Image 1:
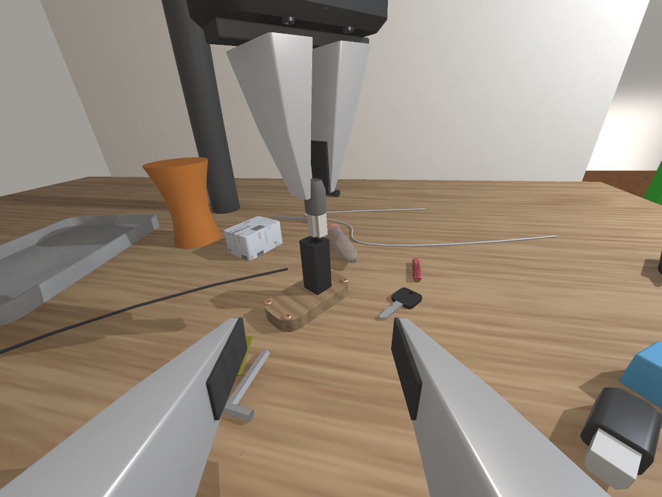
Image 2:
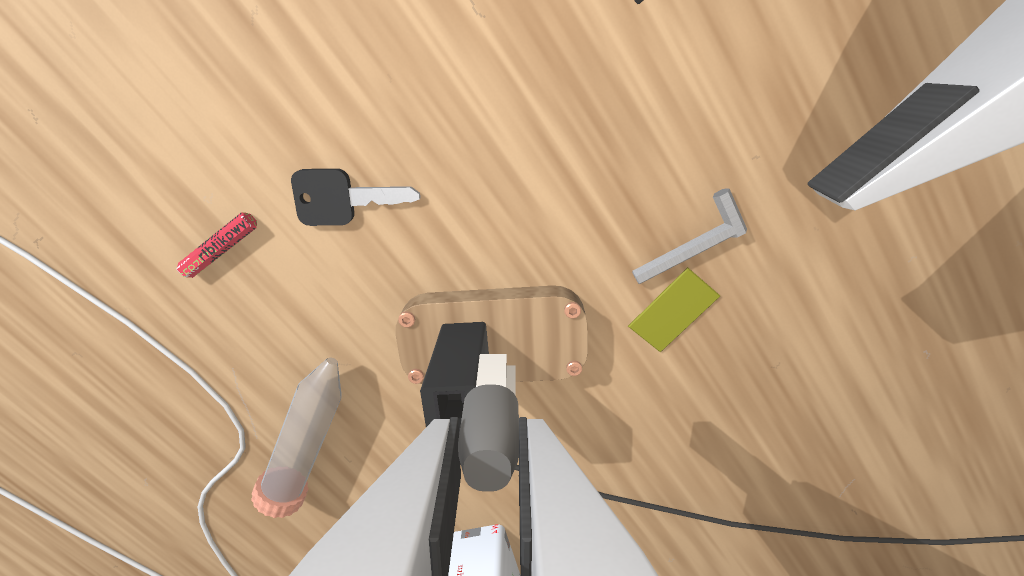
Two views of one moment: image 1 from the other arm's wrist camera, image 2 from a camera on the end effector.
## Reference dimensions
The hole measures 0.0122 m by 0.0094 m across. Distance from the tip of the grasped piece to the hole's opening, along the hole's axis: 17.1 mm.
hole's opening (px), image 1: x=314, y=240
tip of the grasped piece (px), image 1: x=318, y=234
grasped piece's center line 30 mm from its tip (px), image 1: x=314, y=188
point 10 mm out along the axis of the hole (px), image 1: x=313, y=228
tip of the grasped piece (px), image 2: x=493, y=373
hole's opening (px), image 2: x=451, y=411
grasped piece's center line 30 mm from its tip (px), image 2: x=488, y=453
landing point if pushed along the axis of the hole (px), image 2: x=496, y=341
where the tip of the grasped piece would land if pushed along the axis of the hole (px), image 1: x=319, y=256
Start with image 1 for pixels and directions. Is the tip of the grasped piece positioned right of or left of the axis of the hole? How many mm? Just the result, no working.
right, 3 mm
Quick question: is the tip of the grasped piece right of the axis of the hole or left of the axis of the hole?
right
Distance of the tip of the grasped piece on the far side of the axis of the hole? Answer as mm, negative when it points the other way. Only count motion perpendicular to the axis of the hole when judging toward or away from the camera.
-28
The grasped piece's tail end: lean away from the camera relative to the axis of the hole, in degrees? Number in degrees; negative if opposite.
0
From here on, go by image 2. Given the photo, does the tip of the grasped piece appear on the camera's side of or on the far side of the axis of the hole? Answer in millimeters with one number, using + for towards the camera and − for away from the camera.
26
